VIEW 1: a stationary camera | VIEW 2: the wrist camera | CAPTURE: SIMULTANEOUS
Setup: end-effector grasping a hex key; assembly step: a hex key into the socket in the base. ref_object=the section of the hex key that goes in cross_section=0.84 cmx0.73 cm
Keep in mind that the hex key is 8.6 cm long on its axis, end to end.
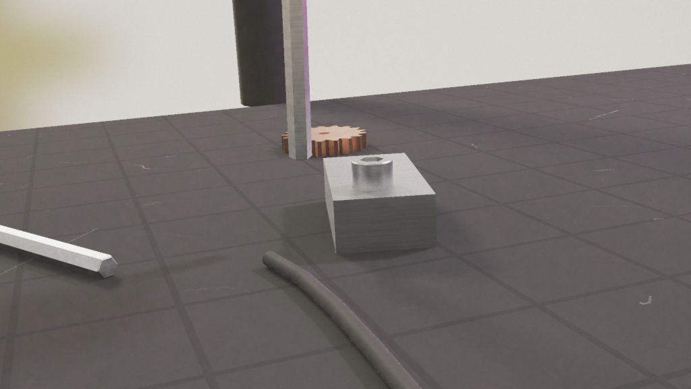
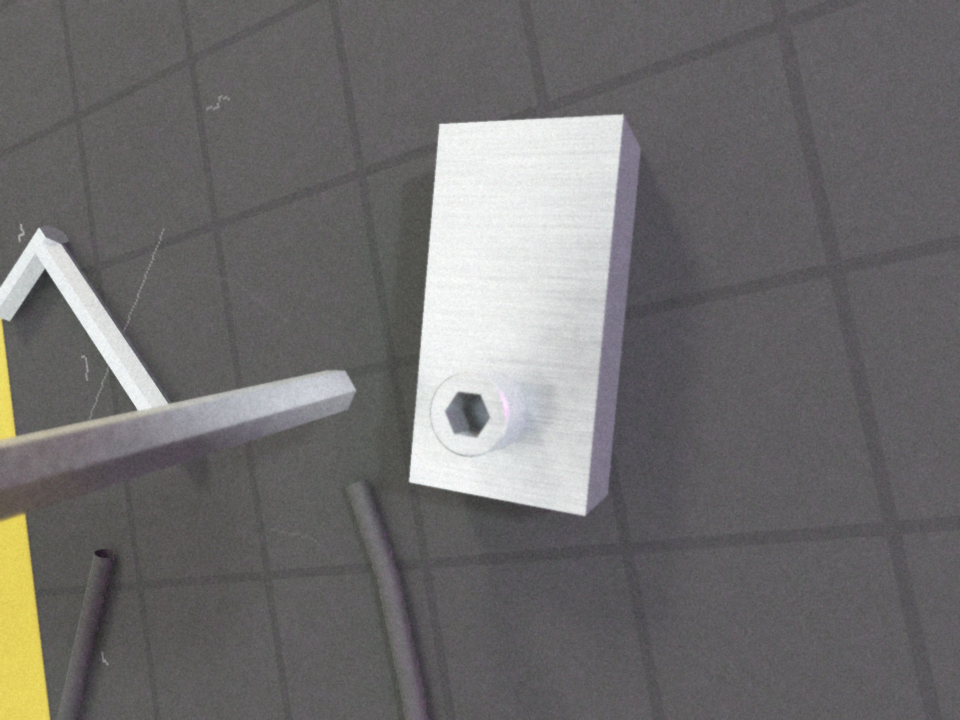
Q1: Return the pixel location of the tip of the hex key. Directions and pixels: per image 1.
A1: (300,157)
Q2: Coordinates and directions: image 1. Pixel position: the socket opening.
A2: (371,159)
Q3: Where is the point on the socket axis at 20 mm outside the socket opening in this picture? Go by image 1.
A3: (369,104)
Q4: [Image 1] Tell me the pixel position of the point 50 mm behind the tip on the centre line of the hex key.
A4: (294,17)
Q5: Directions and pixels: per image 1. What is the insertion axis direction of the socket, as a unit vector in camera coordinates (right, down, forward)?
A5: [0.05, 0.96, 0.26]
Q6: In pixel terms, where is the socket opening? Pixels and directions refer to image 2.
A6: (467,414)
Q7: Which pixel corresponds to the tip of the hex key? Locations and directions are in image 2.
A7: (338,389)
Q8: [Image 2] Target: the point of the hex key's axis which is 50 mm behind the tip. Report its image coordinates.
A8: (88,456)
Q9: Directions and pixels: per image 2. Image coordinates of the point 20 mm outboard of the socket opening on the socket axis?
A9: (411,425)
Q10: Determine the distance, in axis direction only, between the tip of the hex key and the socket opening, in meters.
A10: 0.0020 m
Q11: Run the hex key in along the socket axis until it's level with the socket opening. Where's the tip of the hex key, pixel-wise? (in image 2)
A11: (344,389)
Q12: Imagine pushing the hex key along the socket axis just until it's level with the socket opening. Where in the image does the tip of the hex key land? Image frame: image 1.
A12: (300,162)
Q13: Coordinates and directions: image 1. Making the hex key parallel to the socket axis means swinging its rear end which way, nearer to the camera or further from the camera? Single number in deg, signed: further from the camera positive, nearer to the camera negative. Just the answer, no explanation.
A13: 6.2
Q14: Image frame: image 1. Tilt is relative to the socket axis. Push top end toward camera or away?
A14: away
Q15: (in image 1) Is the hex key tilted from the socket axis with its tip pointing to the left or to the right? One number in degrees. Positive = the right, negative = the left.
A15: -1.6
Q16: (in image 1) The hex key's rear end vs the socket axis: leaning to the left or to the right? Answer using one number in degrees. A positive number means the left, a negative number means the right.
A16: -1.6
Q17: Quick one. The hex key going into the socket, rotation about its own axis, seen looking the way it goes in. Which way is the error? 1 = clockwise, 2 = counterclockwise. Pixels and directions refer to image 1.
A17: 2
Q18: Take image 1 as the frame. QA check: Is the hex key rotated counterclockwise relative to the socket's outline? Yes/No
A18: Yes
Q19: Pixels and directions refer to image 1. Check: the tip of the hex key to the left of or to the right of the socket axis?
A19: Left
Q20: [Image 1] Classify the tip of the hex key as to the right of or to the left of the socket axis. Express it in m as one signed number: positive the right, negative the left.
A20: -0.0258
